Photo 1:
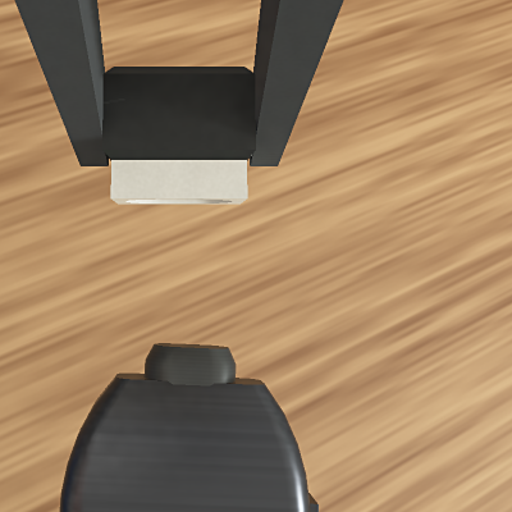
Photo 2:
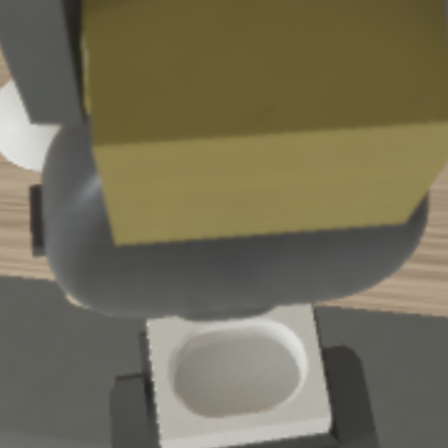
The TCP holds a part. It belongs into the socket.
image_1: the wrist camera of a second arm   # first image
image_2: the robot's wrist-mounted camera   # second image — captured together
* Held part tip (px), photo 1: (191, 345)
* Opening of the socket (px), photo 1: (179, 201)
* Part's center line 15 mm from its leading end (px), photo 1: (187, 431)
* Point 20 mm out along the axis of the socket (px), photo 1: (179, 310)
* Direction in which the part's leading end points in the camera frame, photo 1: [0.05, -0.98, 0.19]
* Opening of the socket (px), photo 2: (237, 367)
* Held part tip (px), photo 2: (220, 288)
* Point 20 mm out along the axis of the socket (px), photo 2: (239, 316)
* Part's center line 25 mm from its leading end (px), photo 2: (232, 212)
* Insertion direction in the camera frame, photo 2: [-0.02, 0.55, 0.83]
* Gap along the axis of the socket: 27 mm
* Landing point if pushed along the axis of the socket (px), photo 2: (220, 359)
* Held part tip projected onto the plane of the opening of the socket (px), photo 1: (191, 202)
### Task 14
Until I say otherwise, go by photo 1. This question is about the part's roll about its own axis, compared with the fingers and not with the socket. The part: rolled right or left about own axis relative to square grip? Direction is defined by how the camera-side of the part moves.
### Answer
Left
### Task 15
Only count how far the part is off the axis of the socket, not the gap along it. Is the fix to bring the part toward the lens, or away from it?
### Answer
Toward the lens, 2 mm.
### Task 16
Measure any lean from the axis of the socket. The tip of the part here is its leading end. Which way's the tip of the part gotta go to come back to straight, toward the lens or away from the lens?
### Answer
Toward
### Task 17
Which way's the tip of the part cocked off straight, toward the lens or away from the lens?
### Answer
Away
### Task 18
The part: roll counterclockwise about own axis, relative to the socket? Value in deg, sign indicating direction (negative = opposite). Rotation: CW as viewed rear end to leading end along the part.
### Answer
-2
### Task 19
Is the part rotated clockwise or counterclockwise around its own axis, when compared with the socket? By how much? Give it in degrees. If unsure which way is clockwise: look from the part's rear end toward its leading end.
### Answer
2° clockwise
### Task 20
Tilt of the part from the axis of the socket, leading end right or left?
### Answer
Right
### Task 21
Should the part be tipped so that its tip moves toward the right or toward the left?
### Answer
Its tip should move toward the left.
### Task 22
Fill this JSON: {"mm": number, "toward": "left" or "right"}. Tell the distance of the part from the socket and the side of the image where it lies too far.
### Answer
{"mm": 2, "toward": "right"}
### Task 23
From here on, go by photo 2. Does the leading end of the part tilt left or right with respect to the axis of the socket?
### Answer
Left
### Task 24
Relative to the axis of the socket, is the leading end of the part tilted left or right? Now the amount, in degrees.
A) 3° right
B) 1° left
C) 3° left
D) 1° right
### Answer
C
